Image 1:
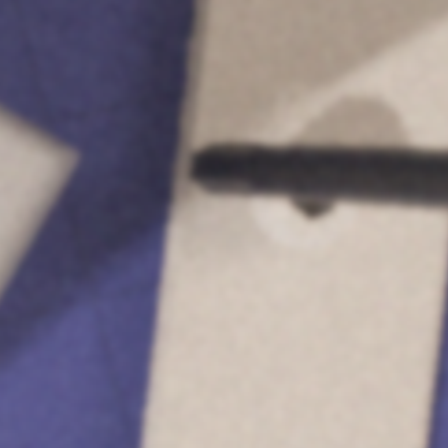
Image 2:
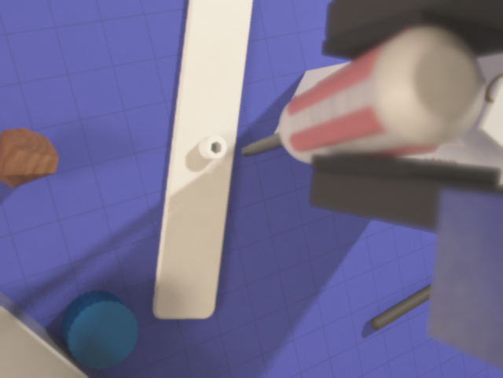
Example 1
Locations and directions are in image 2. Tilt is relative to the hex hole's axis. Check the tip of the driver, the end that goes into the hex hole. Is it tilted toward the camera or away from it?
Away from it
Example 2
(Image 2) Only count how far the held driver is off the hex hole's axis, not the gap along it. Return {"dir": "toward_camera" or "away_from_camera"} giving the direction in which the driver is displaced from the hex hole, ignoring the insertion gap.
{"dir": "away_from_camera"}
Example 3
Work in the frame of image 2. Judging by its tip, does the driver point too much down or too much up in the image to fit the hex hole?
down
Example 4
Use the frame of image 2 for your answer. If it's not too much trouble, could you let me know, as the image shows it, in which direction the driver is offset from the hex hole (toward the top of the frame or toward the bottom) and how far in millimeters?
Toward the bottom of the frame, 1 mm
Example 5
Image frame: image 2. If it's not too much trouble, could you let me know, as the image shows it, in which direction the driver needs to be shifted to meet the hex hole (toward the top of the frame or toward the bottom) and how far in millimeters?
Toward the top of the frame, 1 mm
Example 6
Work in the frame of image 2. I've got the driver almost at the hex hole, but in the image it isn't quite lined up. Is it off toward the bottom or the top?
bottom
